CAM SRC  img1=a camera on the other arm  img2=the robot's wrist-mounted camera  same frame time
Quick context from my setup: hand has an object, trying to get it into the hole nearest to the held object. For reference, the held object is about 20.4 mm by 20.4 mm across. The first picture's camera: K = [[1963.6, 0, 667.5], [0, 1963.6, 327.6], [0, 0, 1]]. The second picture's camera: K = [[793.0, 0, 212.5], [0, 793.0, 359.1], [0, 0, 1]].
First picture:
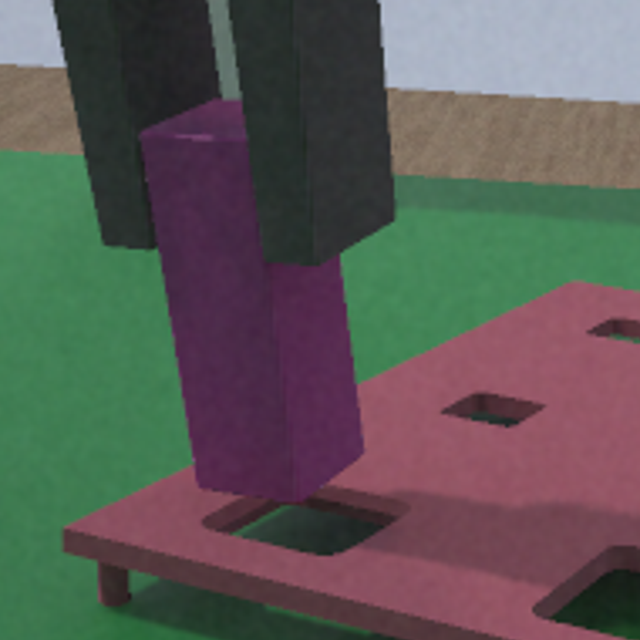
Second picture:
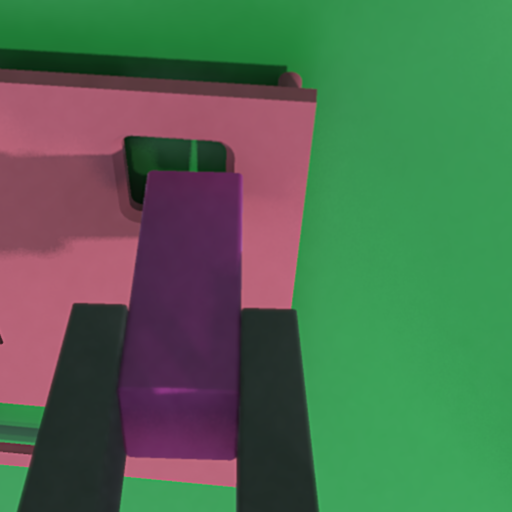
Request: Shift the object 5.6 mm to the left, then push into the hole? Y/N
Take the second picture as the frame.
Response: No. Tilt the object's tail end 3° to the left and 8° away from the viewer, pivoting on its tip. Then make that move, and guide it straight in.
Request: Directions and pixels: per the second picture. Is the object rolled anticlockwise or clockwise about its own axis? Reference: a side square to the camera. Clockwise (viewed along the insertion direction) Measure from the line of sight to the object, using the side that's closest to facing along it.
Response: Anticlockwise
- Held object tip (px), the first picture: (282, 471)
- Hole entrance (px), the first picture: (307, 514)
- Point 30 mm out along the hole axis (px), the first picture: (309, 339)
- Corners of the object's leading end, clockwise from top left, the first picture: (198, 488), (267, 440), (364, 454), (299, 504)
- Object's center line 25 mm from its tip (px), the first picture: (262, 330)
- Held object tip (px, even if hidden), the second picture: (195, 208)
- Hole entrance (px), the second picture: (174, 184)
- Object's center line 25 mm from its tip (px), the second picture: (189, 286)
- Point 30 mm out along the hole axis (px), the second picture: (155, 287)
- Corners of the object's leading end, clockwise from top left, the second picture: (149, 171), (240, 173), (238, 243), (154, 240)
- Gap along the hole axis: 6.2 mm
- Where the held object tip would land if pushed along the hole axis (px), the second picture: (198, 188)
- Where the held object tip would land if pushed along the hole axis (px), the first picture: (282, 506)
